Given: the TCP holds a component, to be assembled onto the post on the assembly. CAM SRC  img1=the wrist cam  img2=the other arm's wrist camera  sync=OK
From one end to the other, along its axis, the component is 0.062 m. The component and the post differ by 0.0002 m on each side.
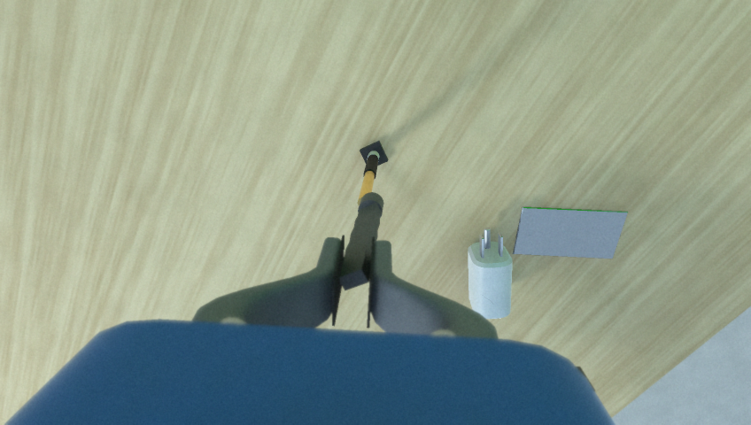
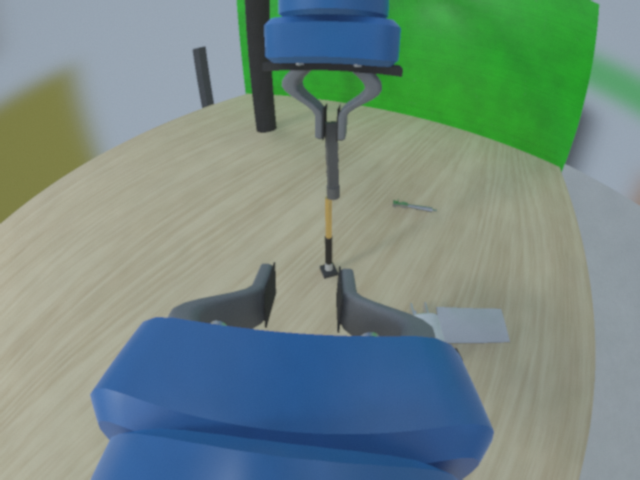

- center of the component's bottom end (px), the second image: [333, 196]
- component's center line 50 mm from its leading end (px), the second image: [331, 138]
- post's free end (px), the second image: [328, 197]
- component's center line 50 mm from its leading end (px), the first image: [358, 258]
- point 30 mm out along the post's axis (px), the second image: [328, 164]
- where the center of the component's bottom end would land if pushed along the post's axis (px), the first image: [372, 202]
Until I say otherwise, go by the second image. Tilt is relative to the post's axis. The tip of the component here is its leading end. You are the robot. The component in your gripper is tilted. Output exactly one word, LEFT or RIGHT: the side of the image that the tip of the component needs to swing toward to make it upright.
LEFT
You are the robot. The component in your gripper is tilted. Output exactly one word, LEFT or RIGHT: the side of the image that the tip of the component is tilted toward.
RIGHT
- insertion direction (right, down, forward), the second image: [0.02, 0.75, 0.66]
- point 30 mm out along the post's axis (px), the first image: [357, 232]
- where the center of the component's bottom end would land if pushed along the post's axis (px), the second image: [333, 197]
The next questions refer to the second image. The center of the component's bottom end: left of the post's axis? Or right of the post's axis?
right
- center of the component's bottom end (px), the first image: [372, 202]
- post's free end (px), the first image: [363, 203]
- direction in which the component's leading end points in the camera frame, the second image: [0.05, 0.76, 0.65]
